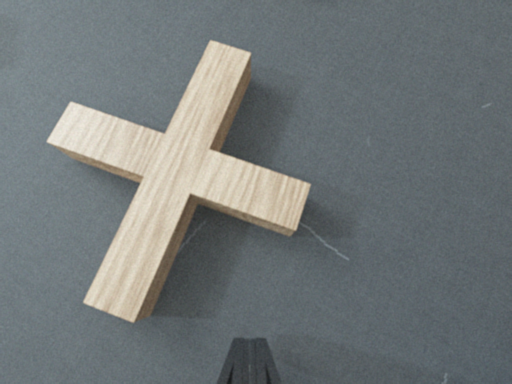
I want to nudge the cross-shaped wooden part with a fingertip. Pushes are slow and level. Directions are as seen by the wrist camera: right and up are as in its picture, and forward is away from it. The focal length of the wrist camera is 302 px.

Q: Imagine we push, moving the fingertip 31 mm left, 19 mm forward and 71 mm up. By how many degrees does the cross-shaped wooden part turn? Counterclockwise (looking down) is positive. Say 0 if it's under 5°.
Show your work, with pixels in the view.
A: The push goes from [249, 348] to [176, 153].
In the view, it goes mostly up.
The center of mass is at [182, 170].
The push's line passes through the center of mass.
Pushing up, through the center of mass, slides it with almost no turn.
Answer: 0
